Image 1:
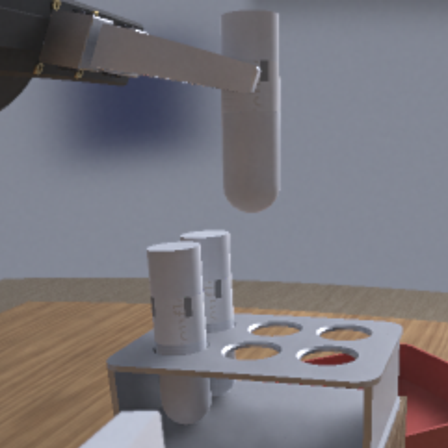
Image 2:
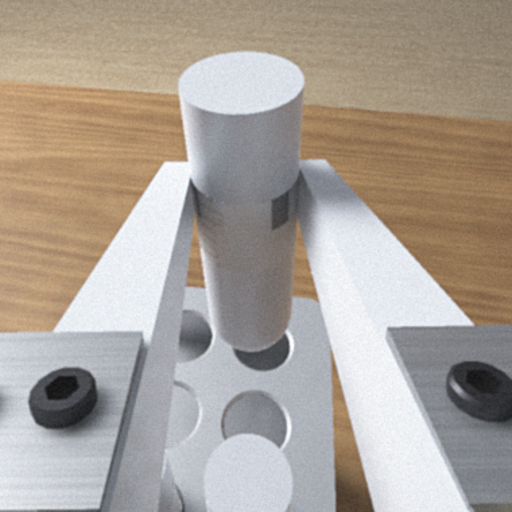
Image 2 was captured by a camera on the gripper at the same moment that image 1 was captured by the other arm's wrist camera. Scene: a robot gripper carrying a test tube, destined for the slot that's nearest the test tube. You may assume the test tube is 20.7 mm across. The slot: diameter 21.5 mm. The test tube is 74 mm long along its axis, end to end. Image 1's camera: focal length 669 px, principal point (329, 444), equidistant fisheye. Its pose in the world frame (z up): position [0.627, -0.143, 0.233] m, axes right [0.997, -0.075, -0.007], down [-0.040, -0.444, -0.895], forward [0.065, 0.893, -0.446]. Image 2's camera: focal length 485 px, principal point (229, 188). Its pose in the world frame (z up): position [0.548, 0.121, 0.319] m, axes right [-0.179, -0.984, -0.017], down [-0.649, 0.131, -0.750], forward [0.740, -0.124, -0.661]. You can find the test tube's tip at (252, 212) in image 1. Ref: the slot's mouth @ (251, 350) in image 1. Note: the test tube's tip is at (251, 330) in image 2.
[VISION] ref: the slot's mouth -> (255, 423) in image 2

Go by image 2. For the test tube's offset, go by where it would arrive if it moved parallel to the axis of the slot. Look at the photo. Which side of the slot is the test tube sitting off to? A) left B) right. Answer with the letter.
A
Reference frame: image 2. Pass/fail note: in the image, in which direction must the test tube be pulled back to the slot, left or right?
Right
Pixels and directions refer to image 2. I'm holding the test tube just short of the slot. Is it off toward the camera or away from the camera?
It's off away from the camera.
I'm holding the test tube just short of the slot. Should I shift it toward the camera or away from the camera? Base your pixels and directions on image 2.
I should shift it toward the camera.
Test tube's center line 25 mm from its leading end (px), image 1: (250, 145)
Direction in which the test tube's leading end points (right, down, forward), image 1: [0.00, 0.91, 0.41]
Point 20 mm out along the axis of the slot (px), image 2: (257, 395)
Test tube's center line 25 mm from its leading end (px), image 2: (248, 270)
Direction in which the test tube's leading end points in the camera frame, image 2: [0.05, 0.75, 0.66]
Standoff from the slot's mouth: 53.1 mm
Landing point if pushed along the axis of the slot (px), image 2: (249, 418)
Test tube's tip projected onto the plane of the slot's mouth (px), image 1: (257, 348)
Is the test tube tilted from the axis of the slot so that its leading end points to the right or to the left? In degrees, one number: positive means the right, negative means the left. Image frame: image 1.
-1
